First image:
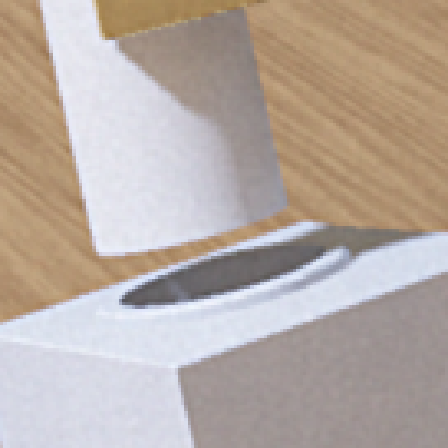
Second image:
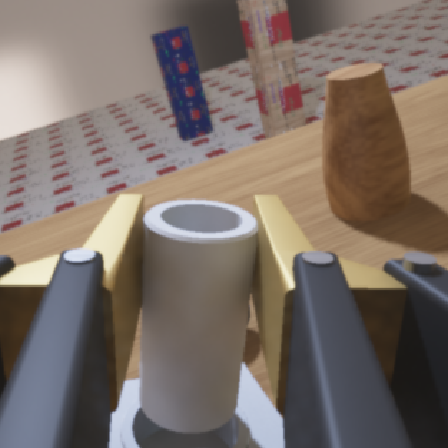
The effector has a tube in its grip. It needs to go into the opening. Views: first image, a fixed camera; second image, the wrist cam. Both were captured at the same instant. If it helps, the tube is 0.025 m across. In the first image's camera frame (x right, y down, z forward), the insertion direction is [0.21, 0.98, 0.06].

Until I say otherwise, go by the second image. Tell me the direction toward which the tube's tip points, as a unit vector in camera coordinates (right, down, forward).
[-0.06, 0.92, 0.38]

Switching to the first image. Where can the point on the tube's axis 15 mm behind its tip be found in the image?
(167, 112)

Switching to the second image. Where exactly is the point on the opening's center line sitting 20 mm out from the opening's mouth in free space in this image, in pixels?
(187, 359)

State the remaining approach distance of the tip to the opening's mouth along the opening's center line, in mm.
6.9 mm

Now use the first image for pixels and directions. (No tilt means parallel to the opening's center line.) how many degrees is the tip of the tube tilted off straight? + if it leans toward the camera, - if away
+2°

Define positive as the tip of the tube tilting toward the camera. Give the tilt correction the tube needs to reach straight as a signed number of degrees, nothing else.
-2

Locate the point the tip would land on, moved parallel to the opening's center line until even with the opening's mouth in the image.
(204, 279)

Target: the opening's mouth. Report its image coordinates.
(222, 275)

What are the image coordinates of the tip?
(192, 227)

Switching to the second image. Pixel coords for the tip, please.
(188, 396)

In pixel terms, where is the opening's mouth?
(185, 424)

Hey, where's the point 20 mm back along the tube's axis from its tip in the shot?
(193, 329)

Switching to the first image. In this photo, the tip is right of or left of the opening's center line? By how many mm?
2.4 mm left

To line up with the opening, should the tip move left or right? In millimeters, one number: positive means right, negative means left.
+2.4

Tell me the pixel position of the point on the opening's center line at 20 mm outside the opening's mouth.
(188, 123)

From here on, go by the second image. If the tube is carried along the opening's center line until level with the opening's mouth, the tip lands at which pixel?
(187, 418)

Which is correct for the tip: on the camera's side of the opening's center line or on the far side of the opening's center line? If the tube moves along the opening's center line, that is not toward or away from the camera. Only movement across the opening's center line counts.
Far side

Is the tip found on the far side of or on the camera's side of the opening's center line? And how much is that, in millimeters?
2.3 mm to the far side
